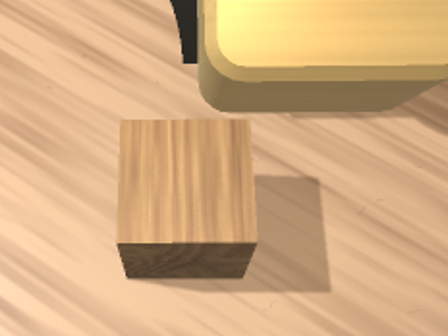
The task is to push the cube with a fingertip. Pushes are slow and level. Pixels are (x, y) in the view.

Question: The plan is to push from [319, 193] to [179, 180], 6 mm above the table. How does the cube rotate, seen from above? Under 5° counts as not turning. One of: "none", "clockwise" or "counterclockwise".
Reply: counterclockwise
